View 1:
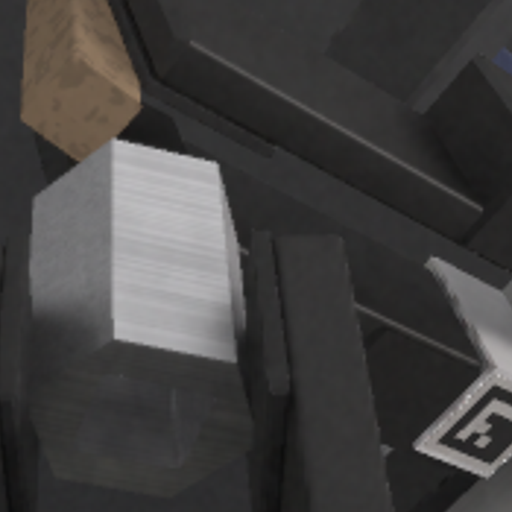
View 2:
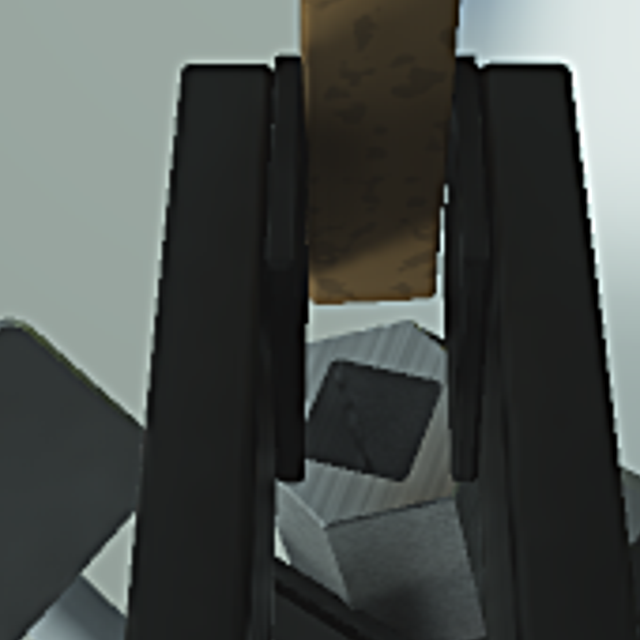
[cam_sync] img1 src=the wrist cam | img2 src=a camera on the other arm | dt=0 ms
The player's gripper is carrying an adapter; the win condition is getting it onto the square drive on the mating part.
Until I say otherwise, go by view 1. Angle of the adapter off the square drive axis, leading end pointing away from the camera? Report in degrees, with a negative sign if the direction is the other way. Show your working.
Leading end at x=137, y=219
20 mm back along its center line: x=141, y=366
If it were straight, that would be at x=147, y=334
The difference has a component of 33.4 px away from the camera
At about 9.41 px/mm, that's 33.4 / 9.41 = 3.5 mm
Its rear end leans asin(3.5 / 20) = 10° that way, so its leading end points towards the camera
So: -10
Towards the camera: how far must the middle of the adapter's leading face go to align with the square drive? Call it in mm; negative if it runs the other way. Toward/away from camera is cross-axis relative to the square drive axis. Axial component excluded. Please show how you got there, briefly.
View 1: leading end at x=137, y=219, square drive at x=80, y=111
View 2: leading end at x=368, y=419, square drive at x=368, y=248
Let g be the gap along the axis, d the offset away from view 1's camera, and s the offset to the right in view 1
s ≈ 5.0 mm
In view 1 it looks 10.6 mm out along the axis: 0.43 g + 0.9 d - 0.03 s = 10.6
In view 2 it looks 0.4 mm across the axis (right is positive): 0.79 d - 0.61 s = 0.4
Solving: g = 15.9 mm, d = 4.4 mm
So: +4.4
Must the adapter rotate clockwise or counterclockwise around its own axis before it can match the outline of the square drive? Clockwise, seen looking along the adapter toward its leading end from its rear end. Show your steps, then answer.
Across its leading end, its midline runs from x=40, y=197 to x=231, y=240
Matched to the square drive, that would run from x=59, y=168 to x=210, y=266
So it's rolled about 24° counterclockwise
So: clockwise
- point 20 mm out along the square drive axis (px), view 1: x=83, y=204
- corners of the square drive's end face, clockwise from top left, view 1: x=74, y=53, x=144, y=106, x=86, y=167, x=17, y=117
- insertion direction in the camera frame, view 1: [-0.06, -0.38, 0.92]
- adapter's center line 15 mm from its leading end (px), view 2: x=393, y=505
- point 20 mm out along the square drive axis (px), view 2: x=365, y=370
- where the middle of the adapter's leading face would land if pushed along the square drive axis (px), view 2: x=371, y=323
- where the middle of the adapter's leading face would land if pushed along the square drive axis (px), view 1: x=130, y=145
